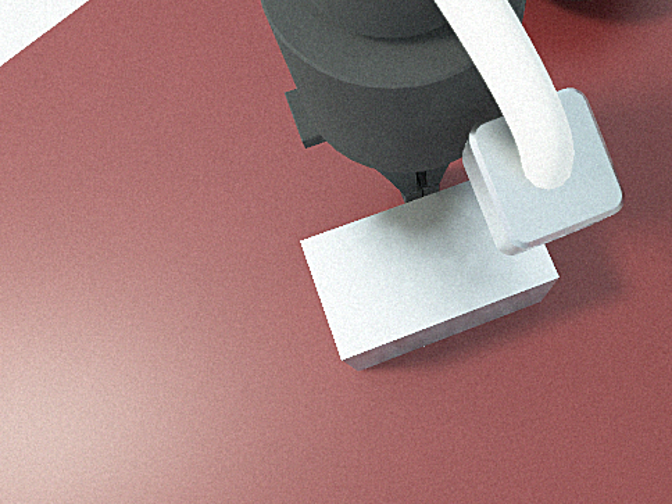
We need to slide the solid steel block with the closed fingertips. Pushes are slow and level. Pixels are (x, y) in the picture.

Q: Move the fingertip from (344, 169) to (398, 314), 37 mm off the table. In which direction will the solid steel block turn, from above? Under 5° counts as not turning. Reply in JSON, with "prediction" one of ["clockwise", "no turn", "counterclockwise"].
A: {"prediction": "counterclockwise"}
